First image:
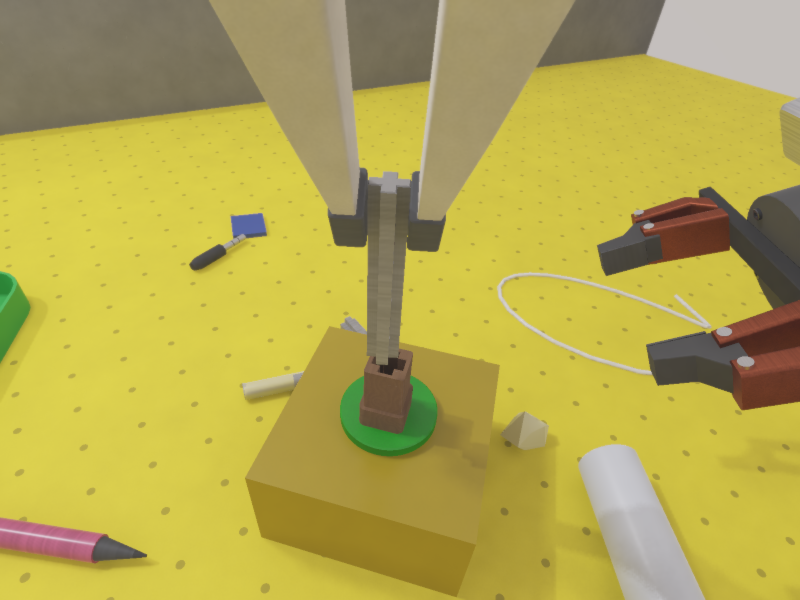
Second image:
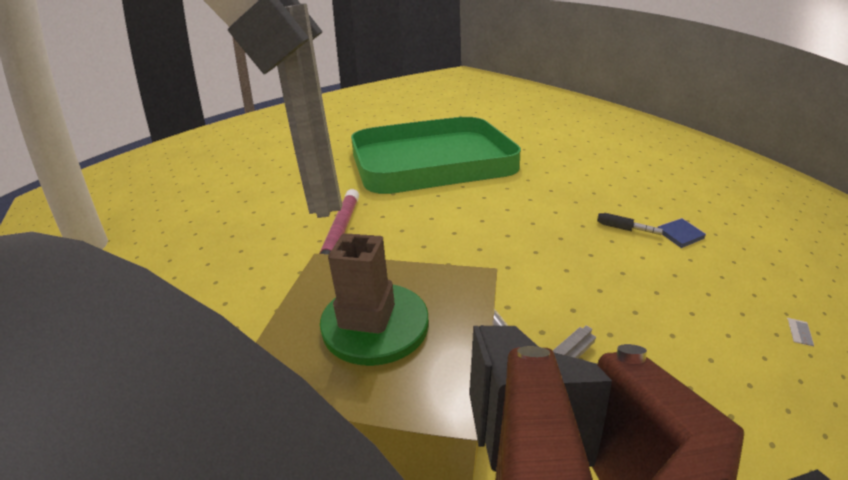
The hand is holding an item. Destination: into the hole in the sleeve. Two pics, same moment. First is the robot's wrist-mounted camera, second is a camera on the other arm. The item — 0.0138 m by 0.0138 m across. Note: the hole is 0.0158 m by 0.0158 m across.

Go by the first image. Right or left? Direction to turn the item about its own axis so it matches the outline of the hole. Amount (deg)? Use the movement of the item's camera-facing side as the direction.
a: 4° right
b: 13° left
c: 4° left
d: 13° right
b
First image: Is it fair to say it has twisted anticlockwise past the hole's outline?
Yes
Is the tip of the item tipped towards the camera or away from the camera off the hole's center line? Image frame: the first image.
away
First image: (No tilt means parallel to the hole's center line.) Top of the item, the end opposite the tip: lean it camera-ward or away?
Away
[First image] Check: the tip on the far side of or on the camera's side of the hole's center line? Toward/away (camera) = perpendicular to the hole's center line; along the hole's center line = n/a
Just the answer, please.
camera's side
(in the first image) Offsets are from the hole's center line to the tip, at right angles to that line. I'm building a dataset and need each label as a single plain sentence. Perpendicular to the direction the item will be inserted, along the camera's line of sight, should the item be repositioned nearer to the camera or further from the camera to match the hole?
It should be repositioned further from the camera.
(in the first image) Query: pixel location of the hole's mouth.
(389, 361)
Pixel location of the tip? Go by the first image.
(382, 353)
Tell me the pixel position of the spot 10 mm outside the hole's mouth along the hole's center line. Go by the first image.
(390, 346)
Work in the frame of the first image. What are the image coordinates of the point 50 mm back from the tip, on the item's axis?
(386, 264)
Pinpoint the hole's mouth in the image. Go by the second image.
(356, 246)
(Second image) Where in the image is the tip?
(326, 209)
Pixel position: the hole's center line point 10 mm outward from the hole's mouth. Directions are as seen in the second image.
(353, 226)
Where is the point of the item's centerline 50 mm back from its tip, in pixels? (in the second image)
(302, 95)
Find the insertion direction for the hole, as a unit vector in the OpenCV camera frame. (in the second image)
[0.05, 0.84, 0.54]
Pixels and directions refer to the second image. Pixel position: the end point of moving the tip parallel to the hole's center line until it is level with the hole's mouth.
(332, 243)
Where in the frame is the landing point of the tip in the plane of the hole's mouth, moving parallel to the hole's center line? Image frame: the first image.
(381, 378)
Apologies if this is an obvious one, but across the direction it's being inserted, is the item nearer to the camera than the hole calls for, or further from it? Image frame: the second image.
further
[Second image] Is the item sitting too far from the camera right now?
Yes
